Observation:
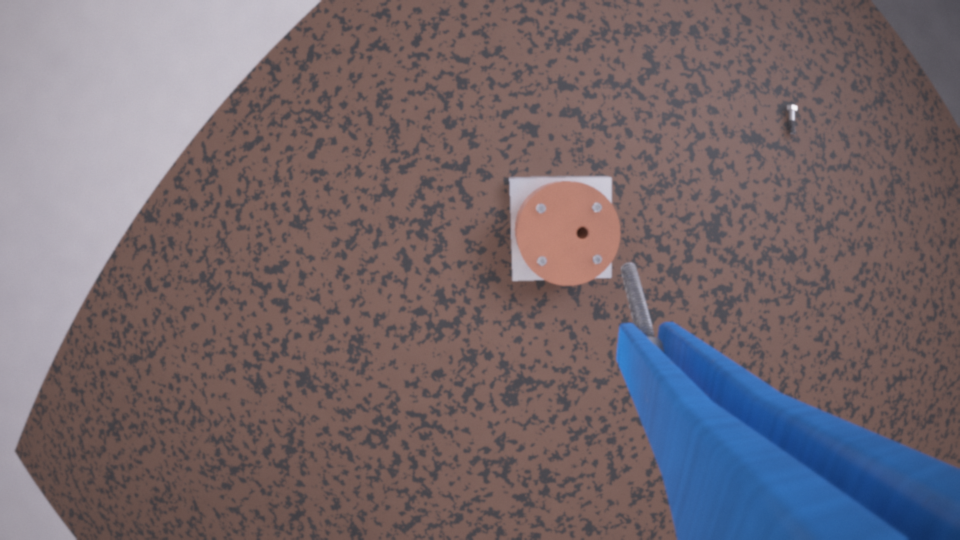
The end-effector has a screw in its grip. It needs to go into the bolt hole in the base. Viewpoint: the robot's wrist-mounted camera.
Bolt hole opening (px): [582, 233]
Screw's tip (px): [628, 268]
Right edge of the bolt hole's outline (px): [588, 233]
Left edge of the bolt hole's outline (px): [576, 233]
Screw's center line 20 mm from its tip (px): [638, 307]
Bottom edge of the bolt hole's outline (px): [582, 239]
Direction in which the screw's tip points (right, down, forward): [0.05, -0.66, 0.75]
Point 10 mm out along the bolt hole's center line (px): [586, 235]
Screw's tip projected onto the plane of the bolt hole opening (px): [583, 238]
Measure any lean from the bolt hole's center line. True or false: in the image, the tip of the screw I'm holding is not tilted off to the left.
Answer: True
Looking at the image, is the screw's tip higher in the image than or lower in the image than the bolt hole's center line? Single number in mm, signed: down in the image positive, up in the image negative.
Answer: 3
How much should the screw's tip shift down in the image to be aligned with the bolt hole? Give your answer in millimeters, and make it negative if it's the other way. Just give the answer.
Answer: -3
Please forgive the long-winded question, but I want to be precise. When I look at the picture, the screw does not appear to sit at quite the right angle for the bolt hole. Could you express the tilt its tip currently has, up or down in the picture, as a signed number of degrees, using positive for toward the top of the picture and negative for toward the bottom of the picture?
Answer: +31°
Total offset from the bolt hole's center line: 3 mm
